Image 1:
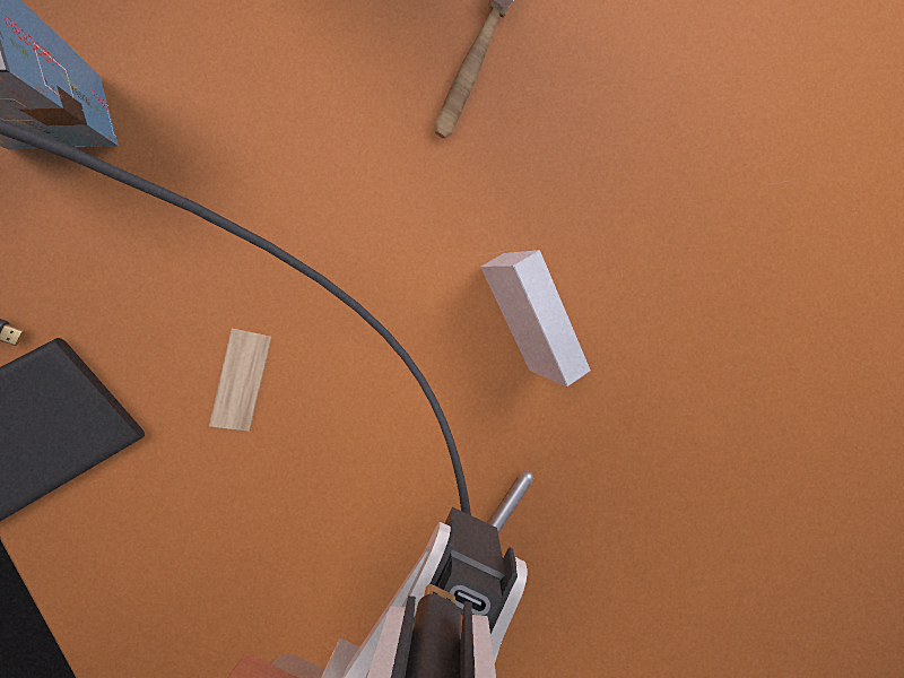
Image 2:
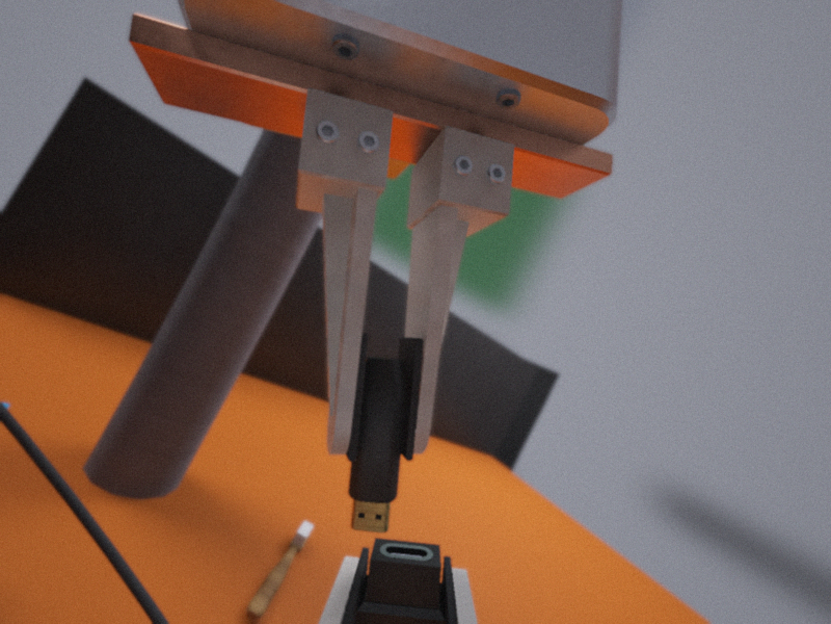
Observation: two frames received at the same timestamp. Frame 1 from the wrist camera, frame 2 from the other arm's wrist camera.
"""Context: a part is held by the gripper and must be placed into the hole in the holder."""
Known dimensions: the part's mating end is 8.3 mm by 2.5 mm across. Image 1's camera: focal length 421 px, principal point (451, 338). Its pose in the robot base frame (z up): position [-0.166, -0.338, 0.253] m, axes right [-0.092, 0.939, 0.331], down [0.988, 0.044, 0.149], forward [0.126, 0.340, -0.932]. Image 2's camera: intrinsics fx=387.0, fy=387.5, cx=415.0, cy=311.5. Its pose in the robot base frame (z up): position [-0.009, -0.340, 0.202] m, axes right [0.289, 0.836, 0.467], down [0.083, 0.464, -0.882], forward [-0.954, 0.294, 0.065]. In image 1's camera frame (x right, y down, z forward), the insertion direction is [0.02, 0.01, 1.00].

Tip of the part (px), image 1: (440, 593)
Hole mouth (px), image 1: (469, 600)
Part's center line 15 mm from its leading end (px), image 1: (436, 633)
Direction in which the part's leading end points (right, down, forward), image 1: [0.03, 0.01, 1.00]
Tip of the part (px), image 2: (369, 529)
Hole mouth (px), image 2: (406, 551)
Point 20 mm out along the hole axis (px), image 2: (414, 456)
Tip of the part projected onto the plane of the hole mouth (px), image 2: (367, 546)
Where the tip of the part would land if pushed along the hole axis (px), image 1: (441, 585)
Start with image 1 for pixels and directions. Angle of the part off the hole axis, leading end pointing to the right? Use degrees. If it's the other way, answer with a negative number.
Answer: 0
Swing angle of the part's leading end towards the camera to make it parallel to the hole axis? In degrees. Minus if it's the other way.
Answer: 0
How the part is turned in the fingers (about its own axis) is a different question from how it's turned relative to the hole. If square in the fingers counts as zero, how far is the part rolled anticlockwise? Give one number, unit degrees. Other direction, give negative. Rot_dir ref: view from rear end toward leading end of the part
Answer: -20
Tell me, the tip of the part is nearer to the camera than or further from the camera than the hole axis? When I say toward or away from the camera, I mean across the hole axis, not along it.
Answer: Nearer
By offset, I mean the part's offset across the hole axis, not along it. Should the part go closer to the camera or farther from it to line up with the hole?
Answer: Farther
